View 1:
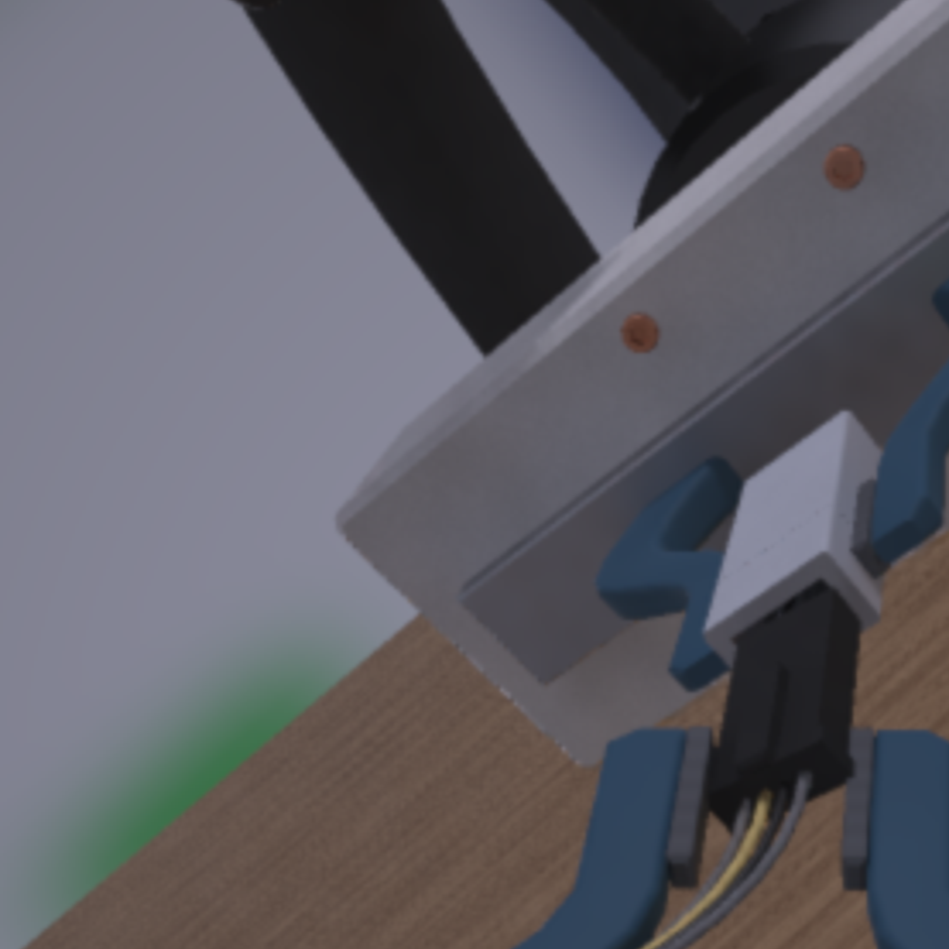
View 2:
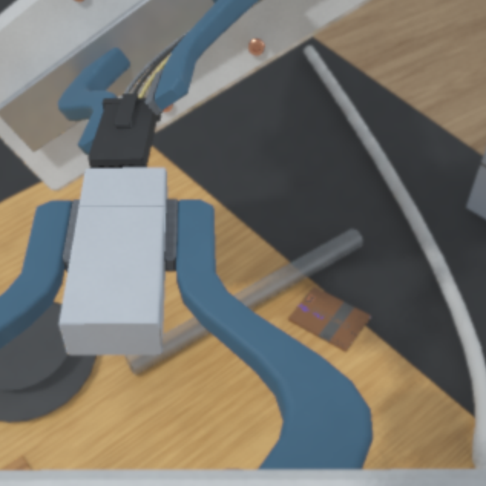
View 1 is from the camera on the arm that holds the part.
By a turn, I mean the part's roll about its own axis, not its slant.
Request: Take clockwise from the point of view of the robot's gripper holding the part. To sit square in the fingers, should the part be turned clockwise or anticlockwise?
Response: clockwise
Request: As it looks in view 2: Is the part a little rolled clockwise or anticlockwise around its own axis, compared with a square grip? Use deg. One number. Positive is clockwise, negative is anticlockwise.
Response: 32
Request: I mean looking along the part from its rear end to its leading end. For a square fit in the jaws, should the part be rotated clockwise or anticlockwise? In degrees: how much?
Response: clockwise, 32°
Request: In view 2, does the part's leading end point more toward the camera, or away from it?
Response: toward
